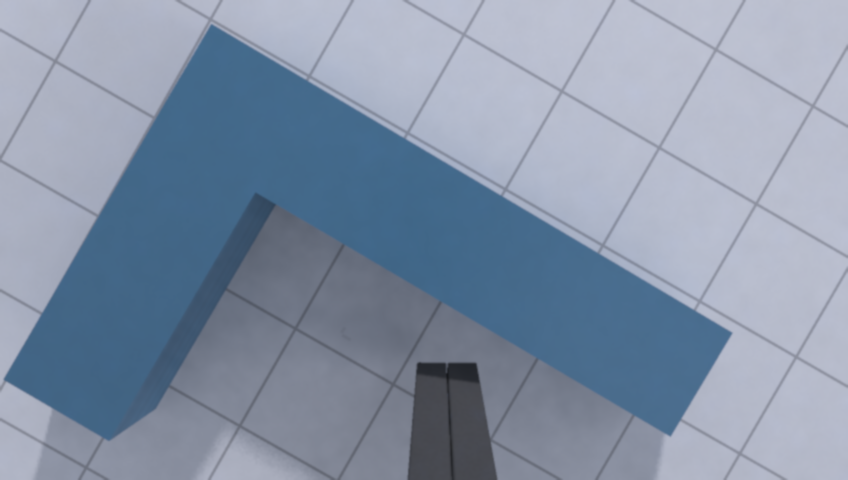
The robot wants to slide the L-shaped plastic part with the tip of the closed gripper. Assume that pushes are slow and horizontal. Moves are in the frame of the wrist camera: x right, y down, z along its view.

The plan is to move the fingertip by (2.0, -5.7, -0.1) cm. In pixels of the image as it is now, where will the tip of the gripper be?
(546, 96)

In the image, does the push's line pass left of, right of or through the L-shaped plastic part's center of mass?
Right of it

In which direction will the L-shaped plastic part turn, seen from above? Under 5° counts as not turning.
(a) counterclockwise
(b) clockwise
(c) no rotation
a

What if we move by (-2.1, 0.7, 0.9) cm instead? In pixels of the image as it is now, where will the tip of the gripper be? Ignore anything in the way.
(347, 406)
